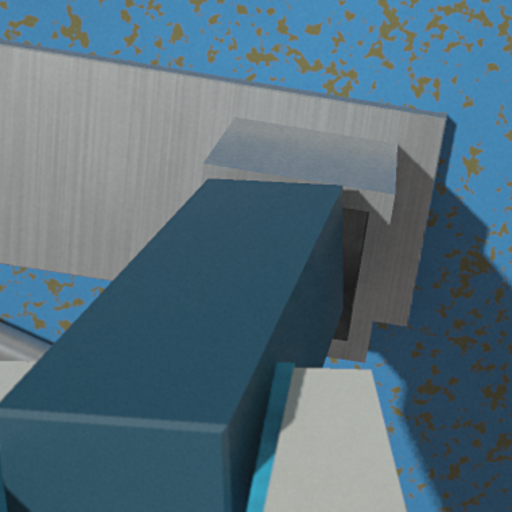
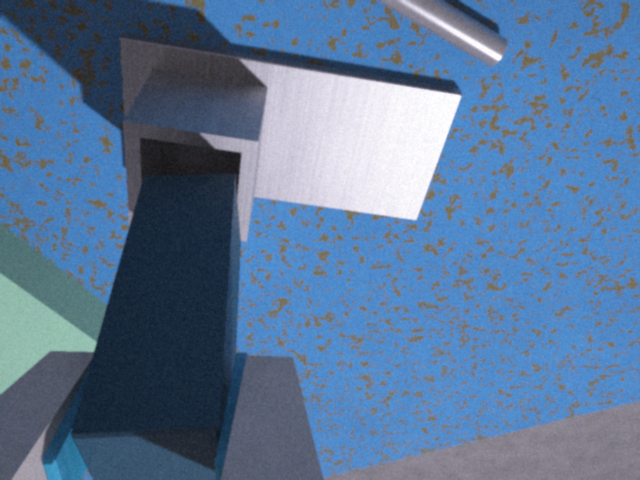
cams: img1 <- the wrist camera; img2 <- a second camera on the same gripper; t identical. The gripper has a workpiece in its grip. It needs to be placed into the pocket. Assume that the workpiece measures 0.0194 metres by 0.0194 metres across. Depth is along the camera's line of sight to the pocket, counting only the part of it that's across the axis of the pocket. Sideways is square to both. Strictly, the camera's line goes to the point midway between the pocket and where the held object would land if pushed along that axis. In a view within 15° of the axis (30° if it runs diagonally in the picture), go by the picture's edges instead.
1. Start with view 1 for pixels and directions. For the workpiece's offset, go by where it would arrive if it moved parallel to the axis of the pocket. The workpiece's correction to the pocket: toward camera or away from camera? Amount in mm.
Away from camera, 4.1 mm.
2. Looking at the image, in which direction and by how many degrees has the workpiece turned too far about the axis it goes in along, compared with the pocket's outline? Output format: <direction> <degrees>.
counterclockwise 8
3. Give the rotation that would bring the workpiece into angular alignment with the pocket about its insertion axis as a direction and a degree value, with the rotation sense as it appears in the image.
clockwise 8 deg
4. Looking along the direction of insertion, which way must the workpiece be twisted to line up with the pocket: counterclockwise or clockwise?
clockwise
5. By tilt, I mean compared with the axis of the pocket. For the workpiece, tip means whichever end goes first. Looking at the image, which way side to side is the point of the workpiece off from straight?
Right
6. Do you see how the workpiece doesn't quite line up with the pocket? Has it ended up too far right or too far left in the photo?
It's ended up too far left.
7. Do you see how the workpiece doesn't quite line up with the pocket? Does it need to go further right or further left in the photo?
It needs to go further right.
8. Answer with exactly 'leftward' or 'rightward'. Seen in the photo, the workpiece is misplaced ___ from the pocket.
leftward
